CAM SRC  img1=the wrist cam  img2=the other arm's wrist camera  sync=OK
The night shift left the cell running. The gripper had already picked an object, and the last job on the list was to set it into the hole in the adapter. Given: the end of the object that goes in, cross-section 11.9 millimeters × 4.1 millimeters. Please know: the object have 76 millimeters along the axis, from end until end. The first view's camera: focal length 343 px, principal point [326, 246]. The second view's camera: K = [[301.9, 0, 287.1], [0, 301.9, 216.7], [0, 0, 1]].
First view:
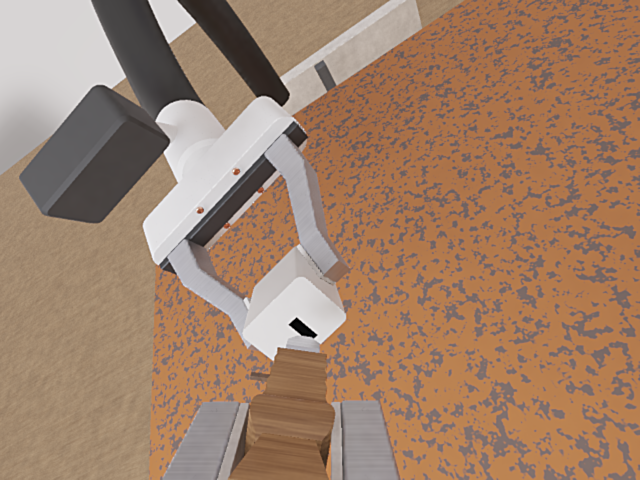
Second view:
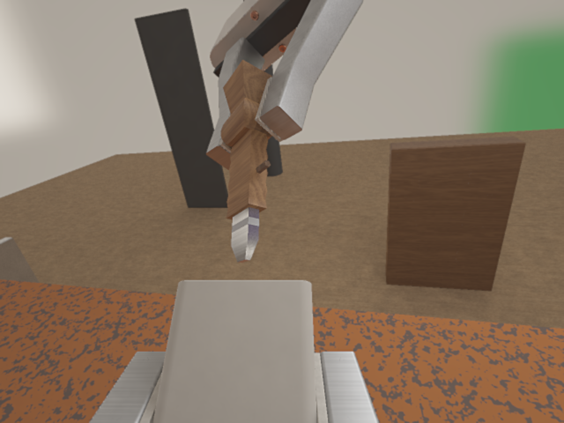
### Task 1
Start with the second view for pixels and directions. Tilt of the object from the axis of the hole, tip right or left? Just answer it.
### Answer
right

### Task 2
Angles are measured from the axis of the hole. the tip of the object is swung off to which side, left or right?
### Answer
right

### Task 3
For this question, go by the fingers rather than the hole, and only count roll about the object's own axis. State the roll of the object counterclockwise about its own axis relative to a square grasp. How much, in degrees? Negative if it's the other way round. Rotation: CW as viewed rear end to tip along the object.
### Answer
-10

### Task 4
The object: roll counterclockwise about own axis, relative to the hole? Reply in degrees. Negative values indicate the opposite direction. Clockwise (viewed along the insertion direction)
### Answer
36

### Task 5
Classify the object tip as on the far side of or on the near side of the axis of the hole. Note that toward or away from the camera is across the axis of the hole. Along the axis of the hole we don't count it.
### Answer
near side

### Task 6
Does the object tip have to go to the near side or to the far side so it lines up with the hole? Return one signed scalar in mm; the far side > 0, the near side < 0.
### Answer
1.8

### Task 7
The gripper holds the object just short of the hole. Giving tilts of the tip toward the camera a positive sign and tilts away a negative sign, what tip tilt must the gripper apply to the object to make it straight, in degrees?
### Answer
+9°

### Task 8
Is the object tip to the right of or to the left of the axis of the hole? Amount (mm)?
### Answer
2.3 mm left

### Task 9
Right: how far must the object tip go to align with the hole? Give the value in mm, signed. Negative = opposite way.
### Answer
2.3
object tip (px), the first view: [304, 338]
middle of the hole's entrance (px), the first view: [303, 329]
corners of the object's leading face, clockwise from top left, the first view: [297, 335], [311, 337], [310, 341], [297, 339]
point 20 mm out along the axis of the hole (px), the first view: [305, 357]
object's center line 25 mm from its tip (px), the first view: [299, 372]
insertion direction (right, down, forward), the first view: [-0.10, -0.28, 0.96]
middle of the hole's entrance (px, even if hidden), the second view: [248, 298]
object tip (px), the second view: [243, 261]
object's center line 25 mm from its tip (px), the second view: [246, 193]
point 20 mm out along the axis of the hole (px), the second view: [251, 241]
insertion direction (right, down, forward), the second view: [0.00, 0.87, -0.50]
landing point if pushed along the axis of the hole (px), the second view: [240, 296]
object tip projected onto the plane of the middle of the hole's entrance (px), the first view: [303, 323]
